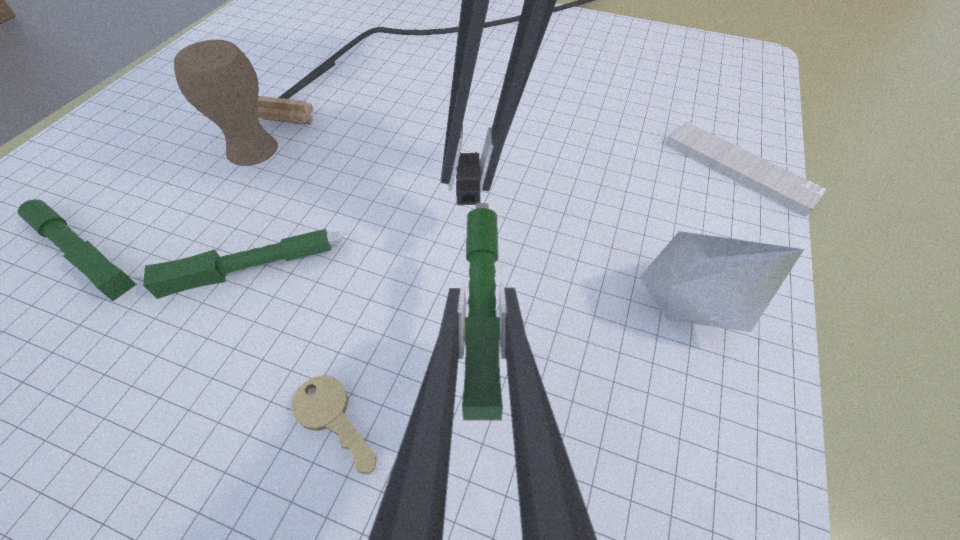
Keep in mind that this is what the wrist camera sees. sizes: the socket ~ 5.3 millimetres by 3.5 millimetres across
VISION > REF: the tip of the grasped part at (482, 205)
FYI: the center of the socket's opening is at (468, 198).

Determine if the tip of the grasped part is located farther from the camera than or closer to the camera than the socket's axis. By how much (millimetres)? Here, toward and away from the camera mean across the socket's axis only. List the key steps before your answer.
Tip at (482, 205), socket at (468, 198)
Gap along the axis ≈ 3.7 mm
Pushed straight in, it lands at (481, 198)
Its miss has a component of 0.4 px farther from the camera
Scale that way ≈ 2.05 px/mm
Offset = 0.4 / 2.05 = 0.2 mm
=> farther, 0.2 mm

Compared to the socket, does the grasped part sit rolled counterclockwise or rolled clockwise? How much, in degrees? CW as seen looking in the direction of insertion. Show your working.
Across its tip, its midline runs from (475, 205) to (488, 205)
Matched to the socket, that would run from (475, 205) to (488, 205)
So it's rolled about 0°
=> 0 deg

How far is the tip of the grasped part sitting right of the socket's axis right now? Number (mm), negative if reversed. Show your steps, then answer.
Tip at (482, 205), socket at (468, 198)
Gap along the axis ≈ 3.7 mm
Pushed straight in, it lands at (481, 198)
Its miss has a component of 13.3 px right
Scale that way ≈ 2.74 px/mm
Offset = 13.3 / 2.74 = 4.9 mm
=> +4.9

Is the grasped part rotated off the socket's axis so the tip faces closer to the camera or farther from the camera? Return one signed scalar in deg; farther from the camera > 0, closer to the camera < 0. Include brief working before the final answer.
Tip at (482, 205)
50 mm back along its center line: (482, 326)
If it were straight, that would be at (486, 324)
The difference has a component of 2.4 px farther from the camera
At about 1.81 px/mm, that's 2.4 / 1.81 = 1.3 mm
Its back end leans asin(1.3 / 50) = 1° that way, so its tip points closer to the camera
=> -1

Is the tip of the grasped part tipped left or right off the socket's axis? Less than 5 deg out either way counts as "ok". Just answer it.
ok

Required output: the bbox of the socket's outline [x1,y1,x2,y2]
[461, 195, 475, 202]

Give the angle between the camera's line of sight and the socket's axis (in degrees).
42 deg

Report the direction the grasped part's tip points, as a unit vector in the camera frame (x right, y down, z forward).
[0.00, -0.80, 0.61]
